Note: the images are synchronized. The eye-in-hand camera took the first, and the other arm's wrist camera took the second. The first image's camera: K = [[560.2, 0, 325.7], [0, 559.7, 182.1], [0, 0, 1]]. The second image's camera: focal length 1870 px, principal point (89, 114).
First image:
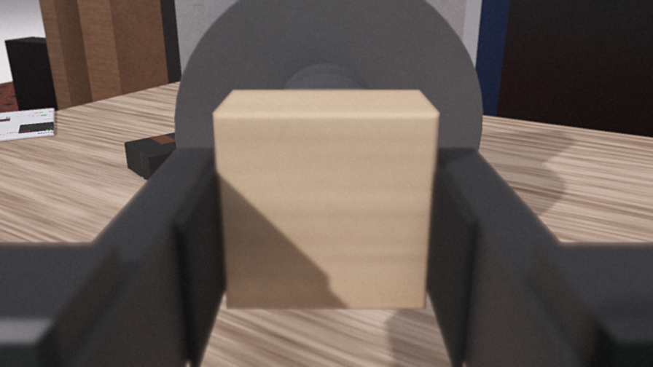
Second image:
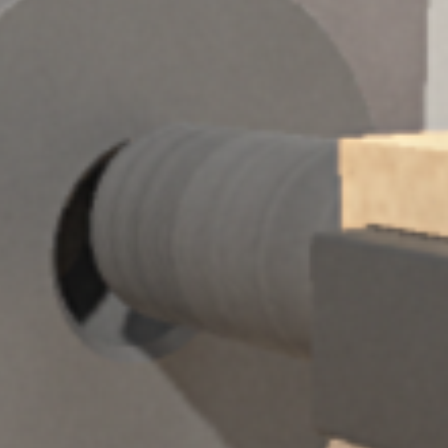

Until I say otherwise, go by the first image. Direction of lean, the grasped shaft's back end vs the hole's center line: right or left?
left
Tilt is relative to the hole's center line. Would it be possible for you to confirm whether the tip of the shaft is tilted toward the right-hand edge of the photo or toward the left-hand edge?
It is tilted toward the right-hand edge.
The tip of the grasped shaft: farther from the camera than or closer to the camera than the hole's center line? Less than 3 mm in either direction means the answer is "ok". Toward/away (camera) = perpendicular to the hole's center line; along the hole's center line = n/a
closer
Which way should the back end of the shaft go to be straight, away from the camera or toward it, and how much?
Away from the camera, 3.2 degrees.
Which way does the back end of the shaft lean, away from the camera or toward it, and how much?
Toward the camera, 3.2 degrees.
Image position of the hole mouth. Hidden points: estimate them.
(325, 123)
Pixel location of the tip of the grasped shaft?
(326, 111)
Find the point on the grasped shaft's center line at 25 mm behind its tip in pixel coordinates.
(326, 133)
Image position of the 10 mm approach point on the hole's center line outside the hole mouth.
(328, 133)
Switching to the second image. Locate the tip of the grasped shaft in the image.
(170, 219)
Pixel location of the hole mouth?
(146, 250)
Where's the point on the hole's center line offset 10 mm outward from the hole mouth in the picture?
(191, 261)
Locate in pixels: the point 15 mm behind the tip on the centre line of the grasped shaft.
(234, 232)
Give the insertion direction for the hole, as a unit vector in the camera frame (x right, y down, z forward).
[-0.57, -0.09, 0.81]
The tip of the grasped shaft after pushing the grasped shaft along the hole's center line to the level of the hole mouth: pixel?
(145, 214)
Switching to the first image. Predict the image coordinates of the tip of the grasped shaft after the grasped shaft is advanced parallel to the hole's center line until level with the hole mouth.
(324, 106)
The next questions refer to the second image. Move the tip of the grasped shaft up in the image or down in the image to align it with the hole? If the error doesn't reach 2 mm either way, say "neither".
down
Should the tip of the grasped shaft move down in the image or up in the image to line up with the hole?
down
